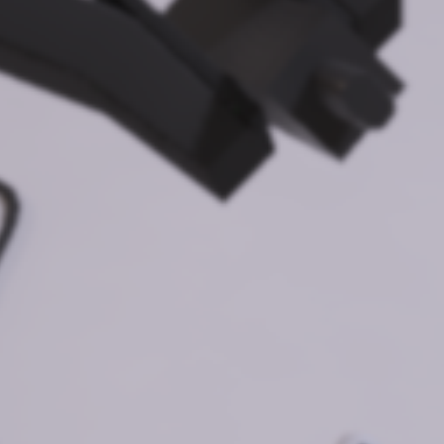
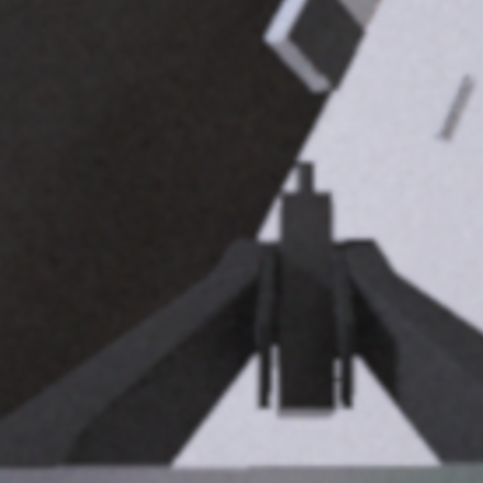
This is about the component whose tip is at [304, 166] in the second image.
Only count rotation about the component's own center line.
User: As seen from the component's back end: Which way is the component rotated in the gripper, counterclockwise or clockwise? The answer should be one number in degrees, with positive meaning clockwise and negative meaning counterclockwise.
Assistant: +5
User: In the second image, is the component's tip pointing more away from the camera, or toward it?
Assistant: Away
